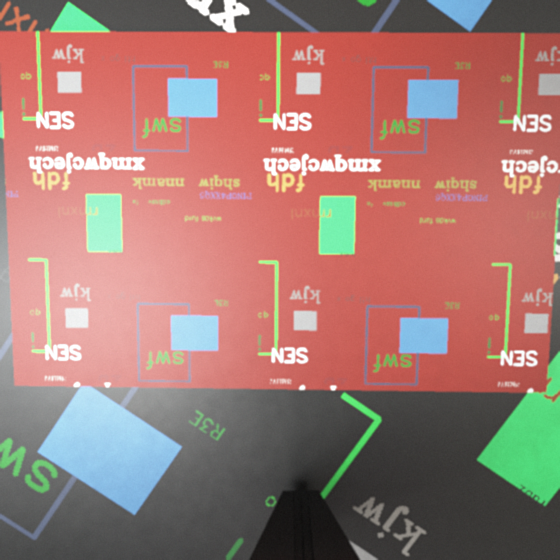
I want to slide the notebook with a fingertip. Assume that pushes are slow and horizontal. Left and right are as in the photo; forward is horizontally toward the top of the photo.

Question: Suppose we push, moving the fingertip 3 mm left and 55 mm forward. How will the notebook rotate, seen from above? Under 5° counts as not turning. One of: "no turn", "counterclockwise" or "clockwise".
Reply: no turn

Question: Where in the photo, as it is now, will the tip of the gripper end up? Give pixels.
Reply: (291, 305)
